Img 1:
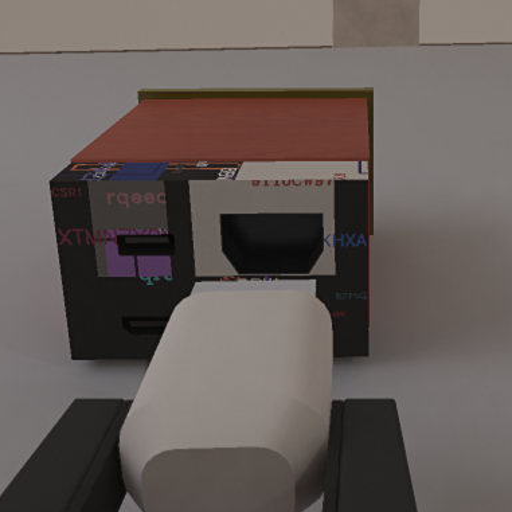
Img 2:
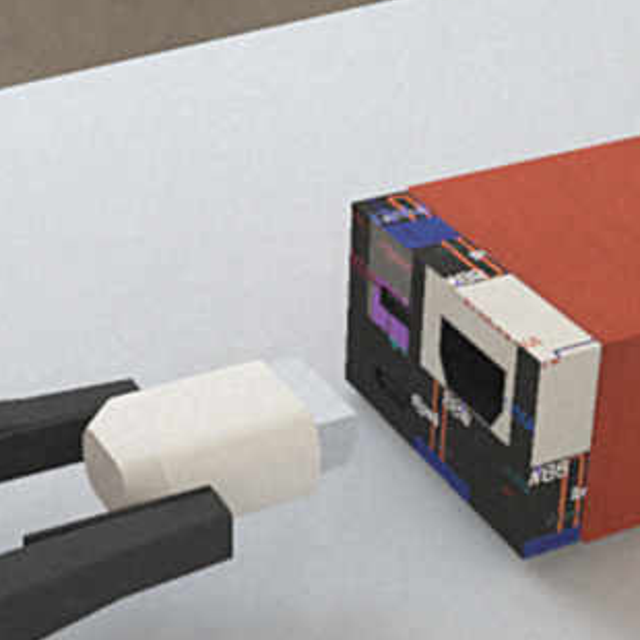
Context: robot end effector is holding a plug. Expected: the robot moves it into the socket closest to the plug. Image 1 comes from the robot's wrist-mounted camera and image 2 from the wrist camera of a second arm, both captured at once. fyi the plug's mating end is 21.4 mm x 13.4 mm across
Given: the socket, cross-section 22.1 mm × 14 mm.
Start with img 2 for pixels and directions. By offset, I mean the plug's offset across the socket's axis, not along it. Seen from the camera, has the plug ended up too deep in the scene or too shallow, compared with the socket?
Too shallow
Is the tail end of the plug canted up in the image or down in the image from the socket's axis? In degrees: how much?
0°
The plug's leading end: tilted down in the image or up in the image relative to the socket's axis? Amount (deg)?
0°
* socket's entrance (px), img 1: (272, 244)
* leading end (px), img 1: (257, 313)
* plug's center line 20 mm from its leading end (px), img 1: (243, 377)
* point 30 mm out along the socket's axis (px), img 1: (254, 311)
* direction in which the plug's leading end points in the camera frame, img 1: [-0.04, -0.27, 0.96]
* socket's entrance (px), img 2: (470, 374)
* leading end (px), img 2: (326, 414)
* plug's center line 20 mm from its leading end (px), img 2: (230, 441)
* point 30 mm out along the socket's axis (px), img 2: (333, 412)
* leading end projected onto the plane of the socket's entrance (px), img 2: (473, 374)
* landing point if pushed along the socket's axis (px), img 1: (276, 241)
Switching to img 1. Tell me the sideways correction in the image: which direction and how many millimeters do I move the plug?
Left, 0.7 mm
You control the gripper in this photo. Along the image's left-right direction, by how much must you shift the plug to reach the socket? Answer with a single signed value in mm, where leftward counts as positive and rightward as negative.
+0.7 mm
